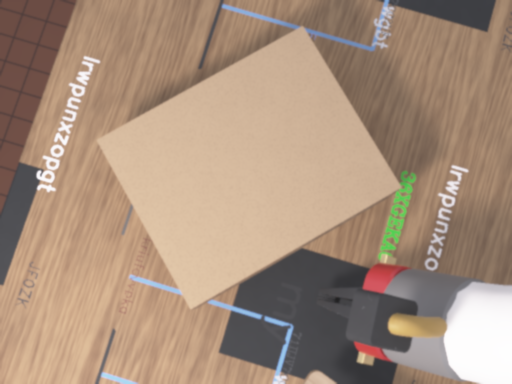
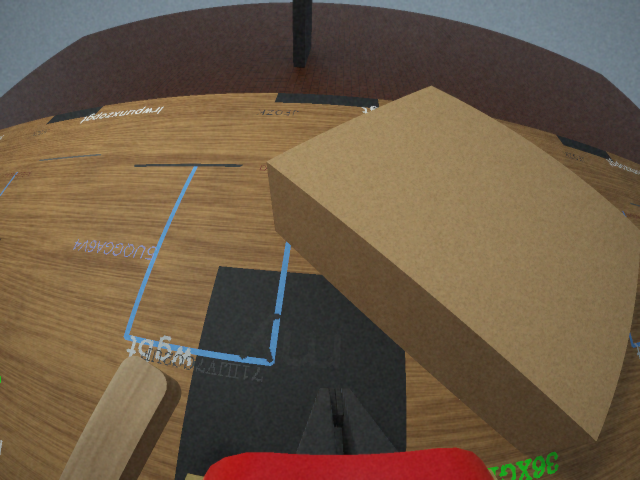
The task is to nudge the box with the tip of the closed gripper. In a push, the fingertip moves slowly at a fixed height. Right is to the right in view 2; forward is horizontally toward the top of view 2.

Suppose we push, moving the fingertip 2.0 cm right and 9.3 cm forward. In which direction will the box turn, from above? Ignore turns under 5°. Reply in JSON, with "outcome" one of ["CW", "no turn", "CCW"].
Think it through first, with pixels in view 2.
The push goes from (334, 394) to (364, 230).
In view 2, it goes mostly up.
The center of mass is at (485, 229). Projected to the push's height, it's at (477, 242).
The push's line passes left of the center of mass.
Pushing up, left of the center of mass, turns it clockwise.
Answer: {"outcome": "CW"}
